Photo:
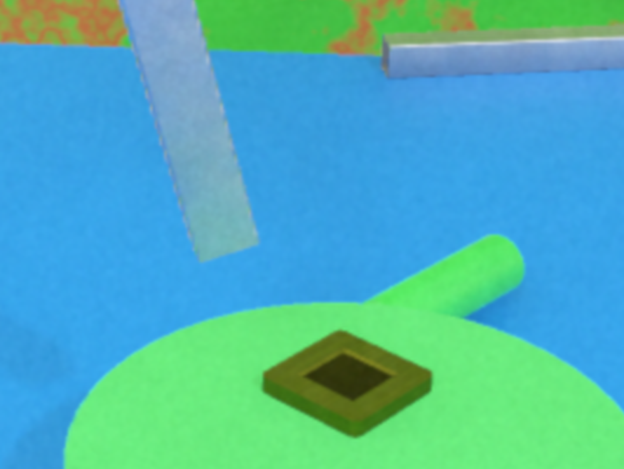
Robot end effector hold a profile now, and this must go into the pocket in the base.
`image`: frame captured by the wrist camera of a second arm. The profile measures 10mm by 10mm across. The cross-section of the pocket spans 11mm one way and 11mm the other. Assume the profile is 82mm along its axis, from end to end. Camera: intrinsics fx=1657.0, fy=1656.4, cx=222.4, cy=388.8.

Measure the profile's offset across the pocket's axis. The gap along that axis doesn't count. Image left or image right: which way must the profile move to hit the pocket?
Image right
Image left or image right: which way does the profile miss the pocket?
Image left
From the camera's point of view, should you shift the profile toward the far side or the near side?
The far side
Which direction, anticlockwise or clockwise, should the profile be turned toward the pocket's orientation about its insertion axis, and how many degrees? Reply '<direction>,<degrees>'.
anticlockwise,35.7
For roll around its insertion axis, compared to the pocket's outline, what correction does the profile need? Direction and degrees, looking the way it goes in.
Counterclockwise 35.7°
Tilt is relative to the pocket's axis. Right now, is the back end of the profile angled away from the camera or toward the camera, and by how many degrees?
Toward the camera, 5.7 degrees
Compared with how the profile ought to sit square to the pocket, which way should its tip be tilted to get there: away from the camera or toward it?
Toward it
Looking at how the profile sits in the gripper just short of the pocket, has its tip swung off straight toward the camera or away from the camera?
Its tip has swung 5.7° away from the camera.
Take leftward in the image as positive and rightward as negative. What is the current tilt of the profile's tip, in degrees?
-14.1°
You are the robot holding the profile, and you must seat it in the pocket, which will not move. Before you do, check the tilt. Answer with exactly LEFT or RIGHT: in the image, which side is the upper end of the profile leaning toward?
LEFT
